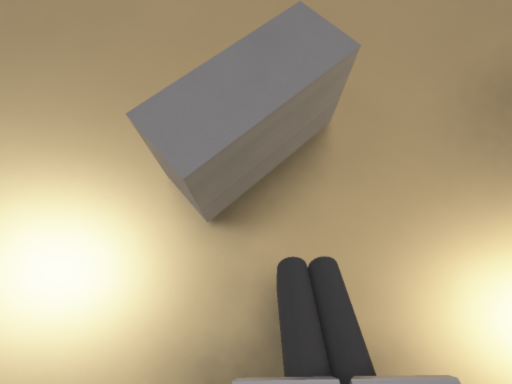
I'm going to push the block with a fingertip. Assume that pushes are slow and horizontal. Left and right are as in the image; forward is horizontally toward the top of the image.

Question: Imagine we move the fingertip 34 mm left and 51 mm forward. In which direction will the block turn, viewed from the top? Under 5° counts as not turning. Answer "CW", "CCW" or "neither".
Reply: CW
